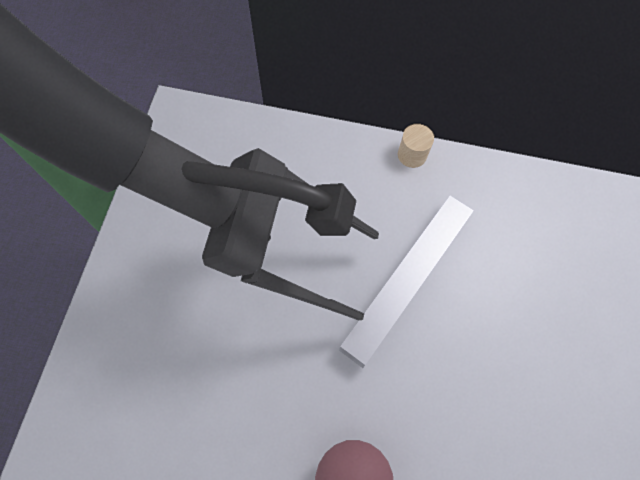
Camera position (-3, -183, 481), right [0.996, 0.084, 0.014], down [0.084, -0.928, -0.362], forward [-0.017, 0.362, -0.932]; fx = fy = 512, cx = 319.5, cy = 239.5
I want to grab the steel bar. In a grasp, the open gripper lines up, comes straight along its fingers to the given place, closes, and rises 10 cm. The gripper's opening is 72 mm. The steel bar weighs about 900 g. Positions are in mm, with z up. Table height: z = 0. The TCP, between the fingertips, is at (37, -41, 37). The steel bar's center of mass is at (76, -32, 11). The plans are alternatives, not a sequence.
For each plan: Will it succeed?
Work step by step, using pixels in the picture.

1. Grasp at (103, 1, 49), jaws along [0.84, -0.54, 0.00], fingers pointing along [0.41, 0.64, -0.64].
Open fingertips: (412, 211) and (478, 256)
Their height above the table: 49 mm
Way in: clear.
Between the pads: nothing. They close 32 mm to the side of it.
Answer: No

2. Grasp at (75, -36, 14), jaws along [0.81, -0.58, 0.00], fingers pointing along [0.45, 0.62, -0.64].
Open fingertips: (377, 258) and (438, 305)
Their height above the table: 14 mm
Way in: clear.
The fingers overlap it by 17 mm from their tips.
Width at the pads: 28 mm
Once gripped, the pads press on it about 5° from head-on.
Weight: about 900 g
Center of mass: (408, 278)
The pads can hold that.
Answer: Yes

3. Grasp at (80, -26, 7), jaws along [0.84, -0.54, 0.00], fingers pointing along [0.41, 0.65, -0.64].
Open fingertips: (381, 252) and (442, 296)
Their height above the table: 7 mm
Way in: clear.
The fingers overlap it by 28 mm from their tips.
Width at the pads: 26 mm
Once gripped, the pads press on it head-on.
Weight: about 900 g
Center of mass: (408, 278)
The pads can hold that.
Answer: Yes

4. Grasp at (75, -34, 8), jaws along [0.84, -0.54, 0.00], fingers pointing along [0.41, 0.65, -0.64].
Open fingertips: (375, 259) and (437, 303)
Their height above the table: 8 mm
Way in: clear.
The fingers overlap it by 27 mm from their tips.
Width at the pads: 26 mm
Once gripped, the pads press on it head-on.
Weight: about 900 g
Center of mass: (408, 278)
The pads can hold that.
Answer: Yes

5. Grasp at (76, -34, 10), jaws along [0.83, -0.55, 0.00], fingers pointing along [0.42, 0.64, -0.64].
Open fingertips: (377, 258) and (438, 303)
Their height above the table: 10 mm
Way in: clear.
The fingers overlap it by 23 mm from their tips.
Width at the pads: 27 mm
Once gripped, the pads press on it head-on.
Weight: about 900 g
Center of mass: (408, 278)
The pads can hold that.
Answer: Yes
